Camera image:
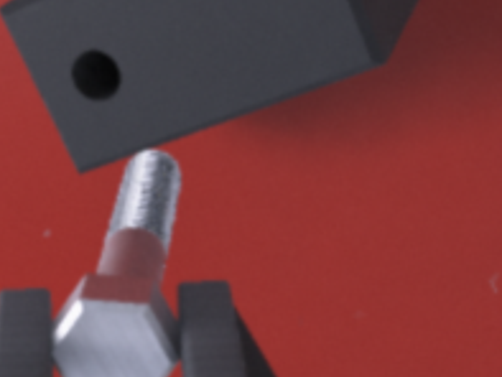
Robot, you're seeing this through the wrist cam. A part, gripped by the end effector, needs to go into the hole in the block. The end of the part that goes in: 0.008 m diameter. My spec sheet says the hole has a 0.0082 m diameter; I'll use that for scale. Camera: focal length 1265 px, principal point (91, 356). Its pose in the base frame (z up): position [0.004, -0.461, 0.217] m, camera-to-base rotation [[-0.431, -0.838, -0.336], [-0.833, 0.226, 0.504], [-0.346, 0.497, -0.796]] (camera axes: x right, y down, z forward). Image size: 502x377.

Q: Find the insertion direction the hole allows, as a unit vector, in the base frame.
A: [0.00, 0.00, -1.00]

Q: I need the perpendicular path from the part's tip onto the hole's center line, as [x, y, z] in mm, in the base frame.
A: [12.2, 12.4, 0.0]

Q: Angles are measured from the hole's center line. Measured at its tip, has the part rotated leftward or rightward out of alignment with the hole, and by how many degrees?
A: Leftward, 13.0°

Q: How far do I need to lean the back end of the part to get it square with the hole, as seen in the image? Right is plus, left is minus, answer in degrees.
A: -13.0°

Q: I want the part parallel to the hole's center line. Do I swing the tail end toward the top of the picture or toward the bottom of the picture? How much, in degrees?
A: Down, 2.5°

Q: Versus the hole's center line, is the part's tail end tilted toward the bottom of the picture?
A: No

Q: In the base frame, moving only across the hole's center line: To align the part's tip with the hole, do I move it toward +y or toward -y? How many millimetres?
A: +y, 12.4 mm

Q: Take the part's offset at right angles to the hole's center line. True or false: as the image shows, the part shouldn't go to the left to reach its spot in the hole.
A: False

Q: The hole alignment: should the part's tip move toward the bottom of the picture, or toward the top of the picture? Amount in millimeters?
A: Up, 5.1 mm
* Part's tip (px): (153, 175)
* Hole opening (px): (96, 75)
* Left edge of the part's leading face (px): (126, 173)
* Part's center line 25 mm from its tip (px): (136, 248)
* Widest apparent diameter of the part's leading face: 55 px
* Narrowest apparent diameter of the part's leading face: 51 px
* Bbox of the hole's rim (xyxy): [71, 49, 120, 101]
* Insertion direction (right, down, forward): [0.35, -0.50, 0.80]
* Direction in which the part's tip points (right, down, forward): [0.13, -0.49, 0.86]
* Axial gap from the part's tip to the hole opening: 22.0 mm
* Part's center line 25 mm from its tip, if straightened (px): (91, 252)
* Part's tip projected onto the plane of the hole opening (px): (197, 120)
